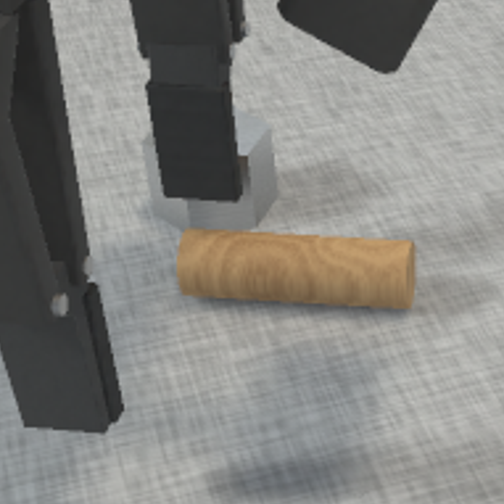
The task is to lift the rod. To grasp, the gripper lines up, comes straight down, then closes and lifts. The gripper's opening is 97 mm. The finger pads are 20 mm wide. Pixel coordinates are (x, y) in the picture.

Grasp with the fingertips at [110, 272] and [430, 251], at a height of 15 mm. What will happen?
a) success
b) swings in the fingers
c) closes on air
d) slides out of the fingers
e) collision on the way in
a
